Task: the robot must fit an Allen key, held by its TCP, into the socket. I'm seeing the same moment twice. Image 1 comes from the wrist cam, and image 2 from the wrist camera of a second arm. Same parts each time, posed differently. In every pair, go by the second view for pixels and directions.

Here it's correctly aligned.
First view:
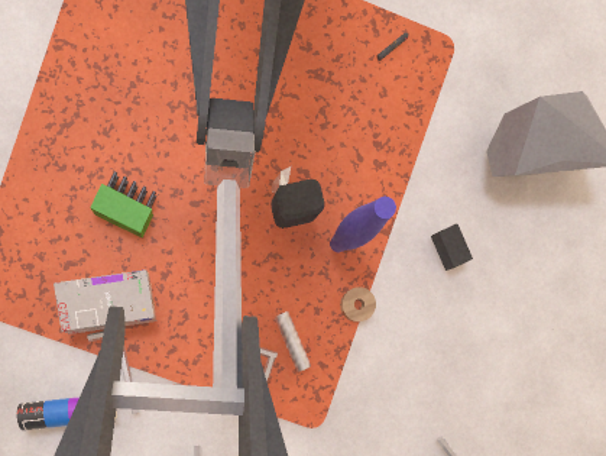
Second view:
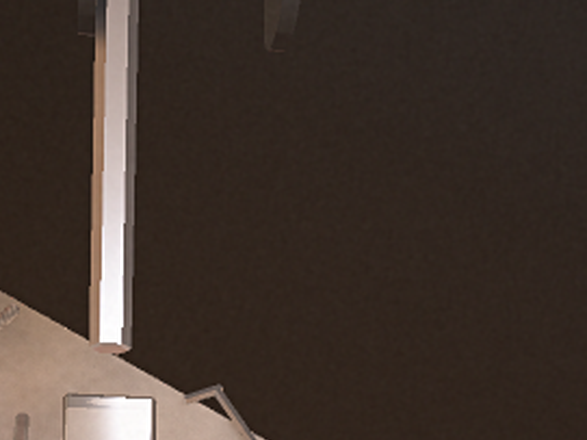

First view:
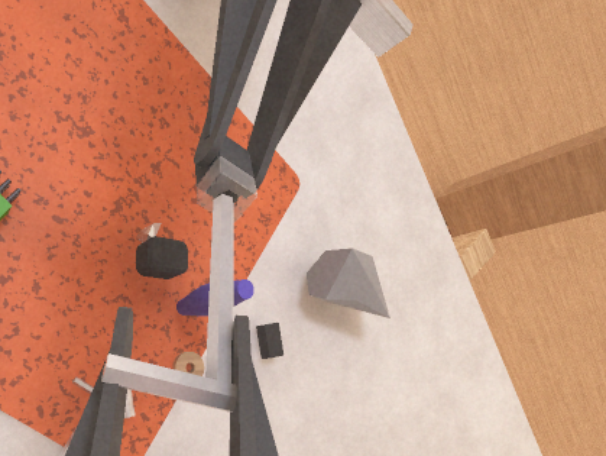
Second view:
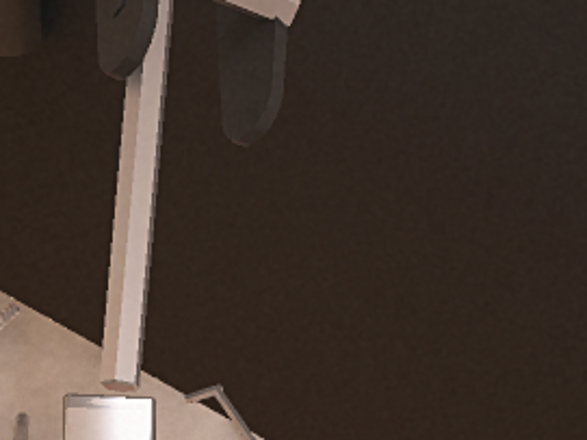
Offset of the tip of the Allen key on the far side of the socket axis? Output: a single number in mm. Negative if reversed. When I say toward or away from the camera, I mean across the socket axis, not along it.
0.2
